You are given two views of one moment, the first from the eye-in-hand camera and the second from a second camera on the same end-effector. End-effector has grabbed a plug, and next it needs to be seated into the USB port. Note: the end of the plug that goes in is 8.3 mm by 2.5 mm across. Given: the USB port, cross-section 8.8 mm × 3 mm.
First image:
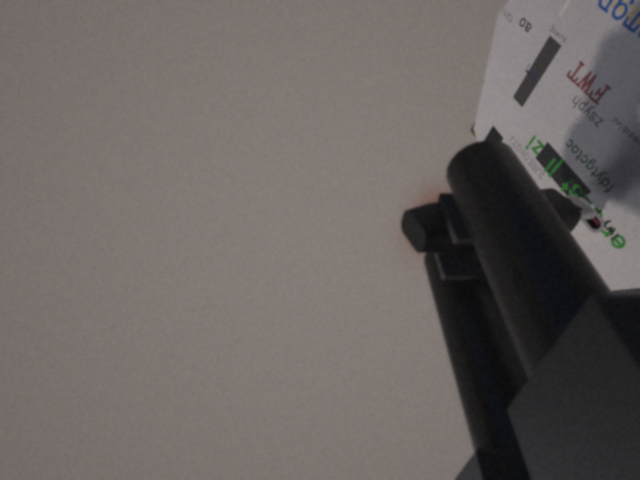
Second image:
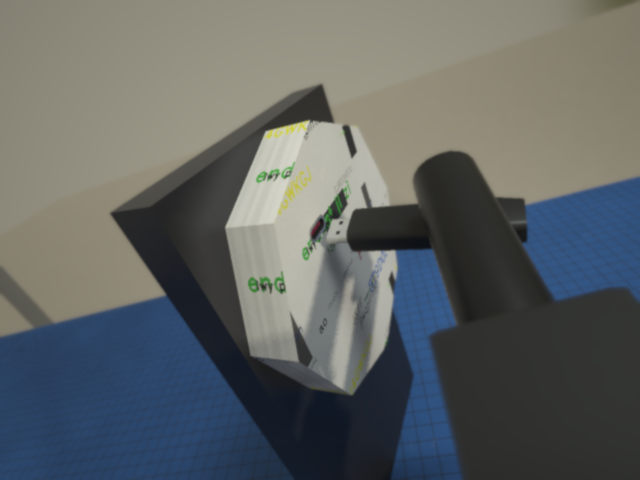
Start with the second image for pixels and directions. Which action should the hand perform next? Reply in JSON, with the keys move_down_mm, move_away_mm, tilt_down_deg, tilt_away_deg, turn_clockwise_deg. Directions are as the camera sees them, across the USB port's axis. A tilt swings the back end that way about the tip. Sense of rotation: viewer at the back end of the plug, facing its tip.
{"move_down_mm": -1.1, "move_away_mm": -2.4, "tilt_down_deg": -1, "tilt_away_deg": -3, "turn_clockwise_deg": 14}
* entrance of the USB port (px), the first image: [587, 214]
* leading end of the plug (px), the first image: [582, 206]
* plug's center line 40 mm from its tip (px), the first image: [444, 226]
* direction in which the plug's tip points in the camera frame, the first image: [0.95, -0.13, 0.28]
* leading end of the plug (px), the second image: [330, 231]
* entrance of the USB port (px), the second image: [317, 228]
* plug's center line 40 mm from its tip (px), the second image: [486, 222]
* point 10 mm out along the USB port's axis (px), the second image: [350, 225]
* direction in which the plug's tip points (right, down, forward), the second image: [-0.89, 0.04, 0.44]
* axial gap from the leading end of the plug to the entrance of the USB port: 2.5 mm
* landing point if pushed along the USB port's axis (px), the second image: [322, 232]
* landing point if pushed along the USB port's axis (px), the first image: [589, 205]
